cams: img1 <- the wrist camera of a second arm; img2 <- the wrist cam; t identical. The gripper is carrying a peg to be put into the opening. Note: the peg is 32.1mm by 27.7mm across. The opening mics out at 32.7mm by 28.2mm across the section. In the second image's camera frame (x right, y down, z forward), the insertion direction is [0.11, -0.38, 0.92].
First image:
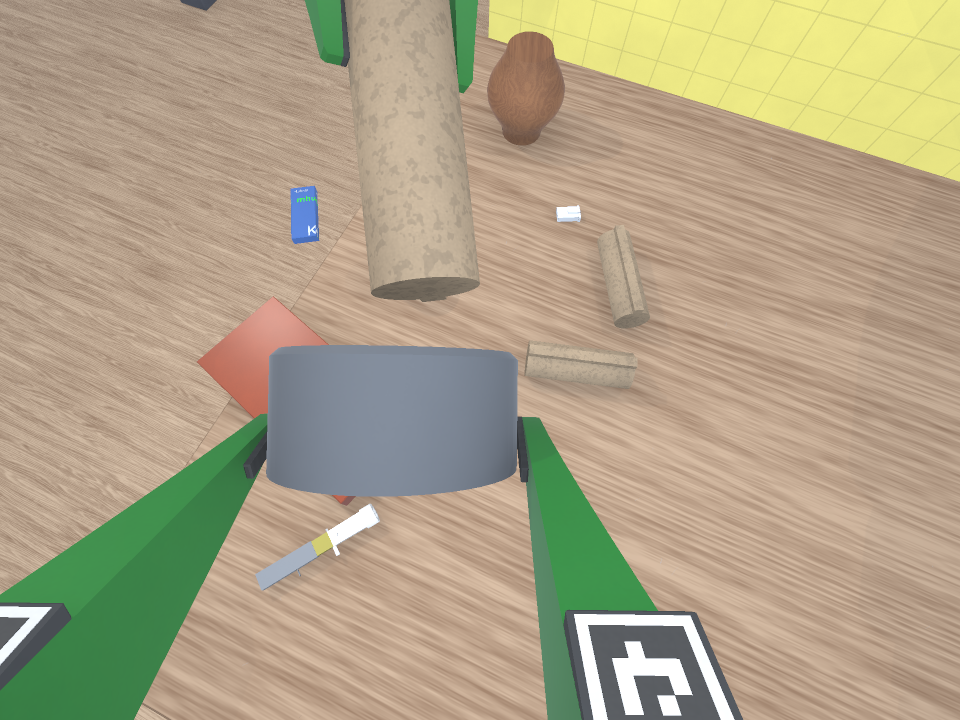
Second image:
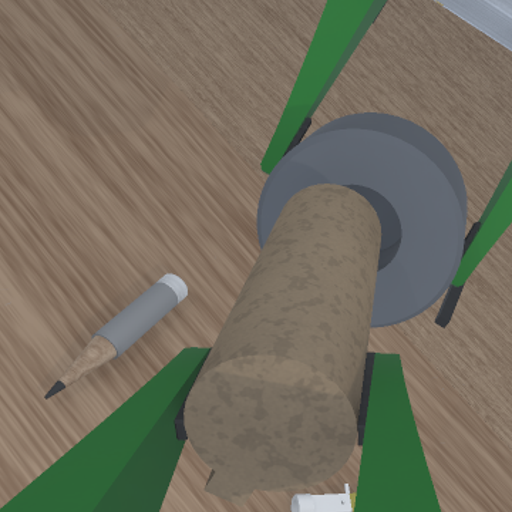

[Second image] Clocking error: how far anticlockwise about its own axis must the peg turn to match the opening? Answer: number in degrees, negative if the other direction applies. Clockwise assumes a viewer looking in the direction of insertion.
1
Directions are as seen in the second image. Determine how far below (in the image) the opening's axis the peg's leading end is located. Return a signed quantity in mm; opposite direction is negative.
-5.0
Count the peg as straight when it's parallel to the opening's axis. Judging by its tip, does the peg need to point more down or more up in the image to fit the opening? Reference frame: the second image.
down
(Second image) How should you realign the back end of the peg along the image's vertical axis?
Tilt it up
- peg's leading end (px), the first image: (426, 289)
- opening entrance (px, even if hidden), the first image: (405, 352)
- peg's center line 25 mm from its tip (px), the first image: (416, 193)
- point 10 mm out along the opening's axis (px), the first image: (406, 313)
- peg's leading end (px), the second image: (329, 233)
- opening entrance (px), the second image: (353, 231)
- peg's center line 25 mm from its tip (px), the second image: (316, 275)
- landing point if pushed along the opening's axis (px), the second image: (342, 214)
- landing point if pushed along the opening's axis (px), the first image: (425, 351)
